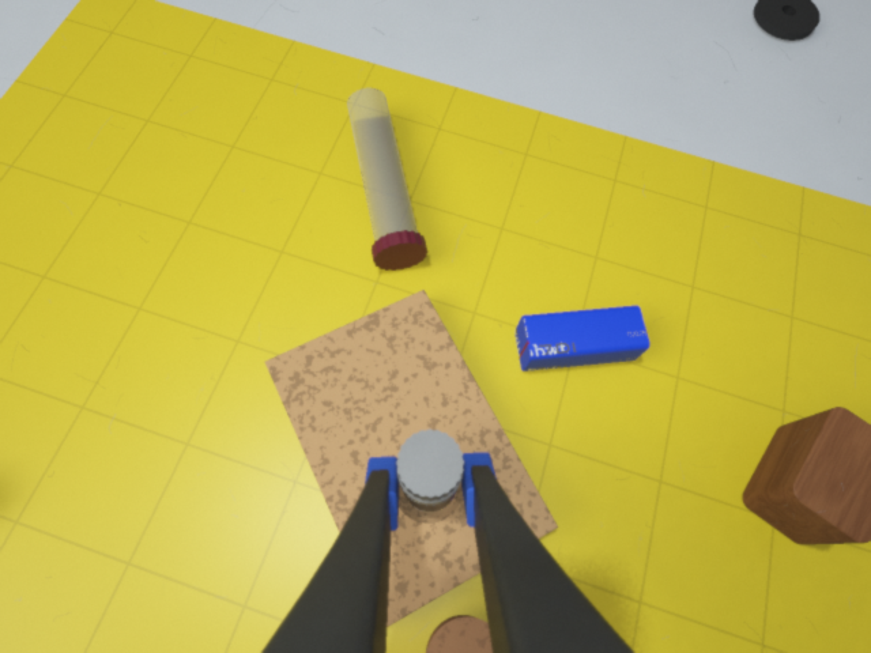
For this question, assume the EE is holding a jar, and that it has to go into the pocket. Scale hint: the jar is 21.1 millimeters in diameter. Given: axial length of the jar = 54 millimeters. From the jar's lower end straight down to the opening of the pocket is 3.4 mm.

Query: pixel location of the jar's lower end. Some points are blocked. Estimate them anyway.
[429, 484]
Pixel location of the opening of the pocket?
[428, 486]
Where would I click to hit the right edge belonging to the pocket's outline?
[458, 486]
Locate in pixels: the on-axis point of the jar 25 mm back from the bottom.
[429, 475]
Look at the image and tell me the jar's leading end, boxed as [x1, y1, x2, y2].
[407, 461, 451, 506]
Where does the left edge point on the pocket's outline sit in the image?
[398, 486]
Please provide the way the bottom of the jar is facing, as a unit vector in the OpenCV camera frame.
[-0.01, 0.38, 0.93]
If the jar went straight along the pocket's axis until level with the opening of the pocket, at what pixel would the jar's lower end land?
[429, 485]
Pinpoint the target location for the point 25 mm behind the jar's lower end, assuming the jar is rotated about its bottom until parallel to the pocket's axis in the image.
[432, 475]
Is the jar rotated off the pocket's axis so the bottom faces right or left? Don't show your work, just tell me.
right
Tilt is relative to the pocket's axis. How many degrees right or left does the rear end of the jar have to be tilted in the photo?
2.3° right.
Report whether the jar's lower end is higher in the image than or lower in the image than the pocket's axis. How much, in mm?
0.5 mm higher
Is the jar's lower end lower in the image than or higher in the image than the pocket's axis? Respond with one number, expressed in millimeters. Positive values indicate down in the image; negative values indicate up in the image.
-0.5
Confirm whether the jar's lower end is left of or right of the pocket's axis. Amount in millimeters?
0.4 mm right
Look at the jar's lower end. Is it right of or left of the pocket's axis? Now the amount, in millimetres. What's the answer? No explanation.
0.4 mm right
